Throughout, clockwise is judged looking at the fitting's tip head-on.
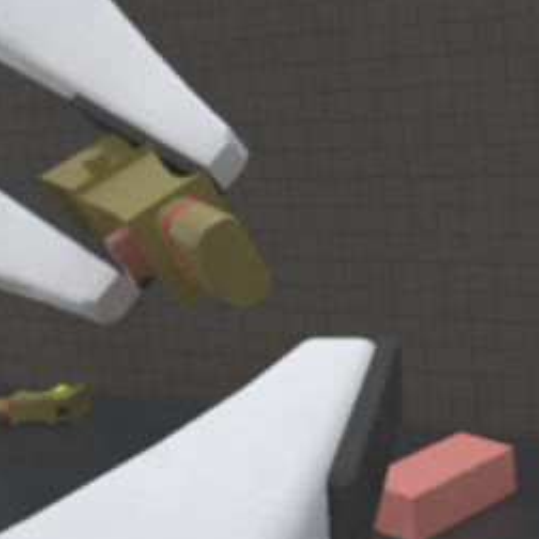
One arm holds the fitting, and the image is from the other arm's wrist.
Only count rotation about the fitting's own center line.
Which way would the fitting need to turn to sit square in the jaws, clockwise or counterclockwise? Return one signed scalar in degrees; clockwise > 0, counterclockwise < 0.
-17
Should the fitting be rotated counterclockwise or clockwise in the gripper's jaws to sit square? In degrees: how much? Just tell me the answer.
17° counterclockwise
